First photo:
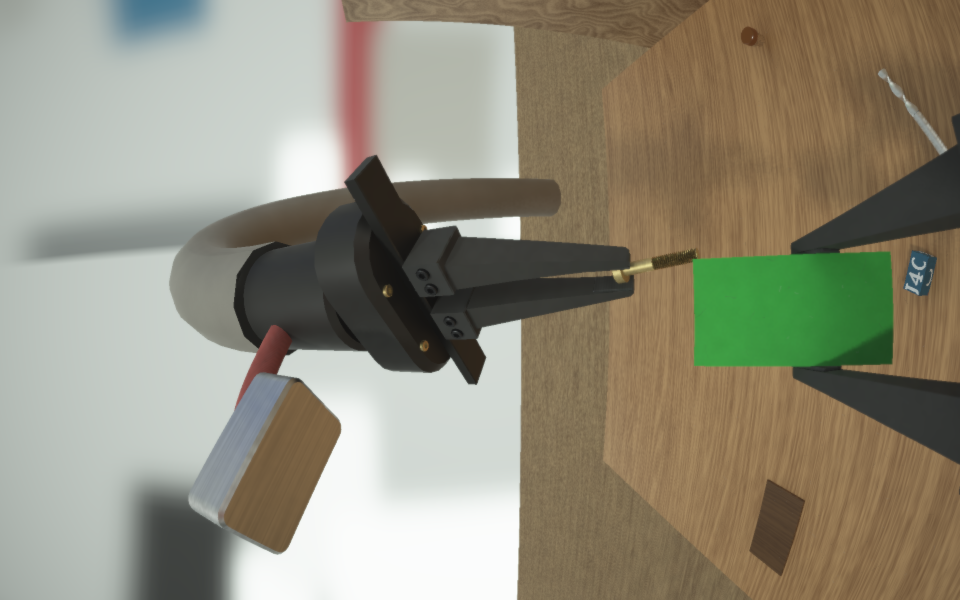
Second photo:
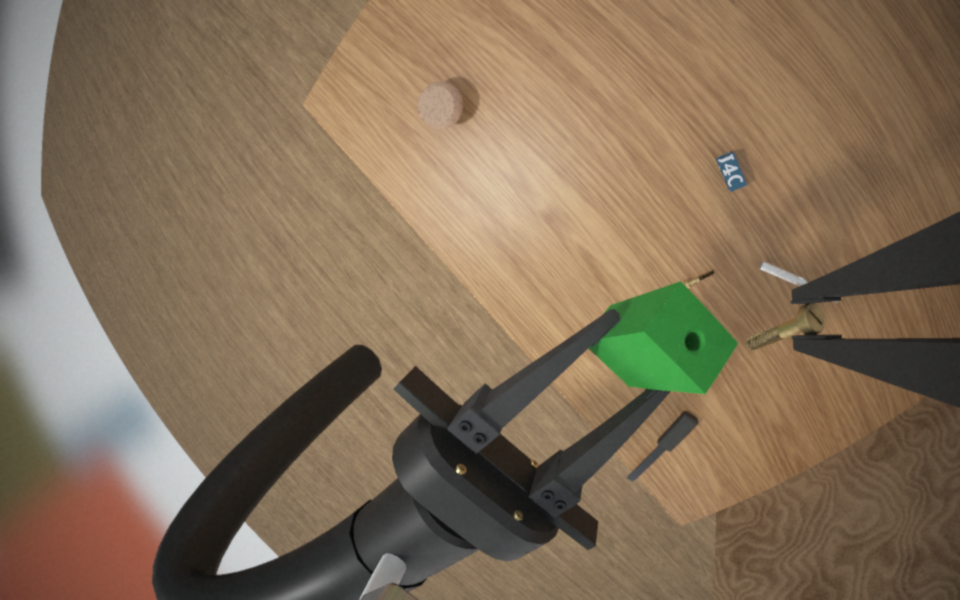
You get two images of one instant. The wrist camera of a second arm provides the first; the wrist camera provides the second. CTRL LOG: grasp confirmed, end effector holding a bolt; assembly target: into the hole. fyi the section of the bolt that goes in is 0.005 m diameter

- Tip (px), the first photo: (698, 254)
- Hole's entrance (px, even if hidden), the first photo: (697, 309)
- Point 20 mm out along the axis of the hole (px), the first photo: (636, 310)
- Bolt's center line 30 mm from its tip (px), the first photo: (621, 270)
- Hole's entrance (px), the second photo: (694, 341)
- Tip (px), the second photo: (751, 343)
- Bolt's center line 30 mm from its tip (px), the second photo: (810, 319)
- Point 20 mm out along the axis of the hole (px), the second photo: (732, 337)
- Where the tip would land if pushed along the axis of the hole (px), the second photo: (750, 343)
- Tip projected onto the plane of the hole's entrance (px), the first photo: (699, 254)

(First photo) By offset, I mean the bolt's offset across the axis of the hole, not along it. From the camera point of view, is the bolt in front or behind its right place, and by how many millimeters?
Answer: Behind, 16.5 mm

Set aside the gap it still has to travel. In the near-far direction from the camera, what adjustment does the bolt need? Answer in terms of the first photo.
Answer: Move it nearer the camera.

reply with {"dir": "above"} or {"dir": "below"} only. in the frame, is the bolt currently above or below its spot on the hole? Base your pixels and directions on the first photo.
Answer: {"dir": "above"}

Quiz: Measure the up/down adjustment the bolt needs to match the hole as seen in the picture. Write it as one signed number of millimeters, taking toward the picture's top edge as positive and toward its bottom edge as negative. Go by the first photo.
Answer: -18.0 mm

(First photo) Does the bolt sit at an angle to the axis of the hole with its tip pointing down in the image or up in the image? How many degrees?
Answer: Up, 8 deg

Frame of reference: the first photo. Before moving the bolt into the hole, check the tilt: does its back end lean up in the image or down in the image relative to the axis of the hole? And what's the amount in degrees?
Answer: Down, 8 deg

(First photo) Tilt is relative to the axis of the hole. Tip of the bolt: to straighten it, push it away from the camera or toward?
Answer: Away

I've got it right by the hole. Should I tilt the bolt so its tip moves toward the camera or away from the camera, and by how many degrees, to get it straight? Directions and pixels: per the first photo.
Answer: Tip away from the camera, 7°

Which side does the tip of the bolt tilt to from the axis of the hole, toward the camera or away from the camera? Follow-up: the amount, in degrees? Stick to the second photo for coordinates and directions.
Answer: 0 deg
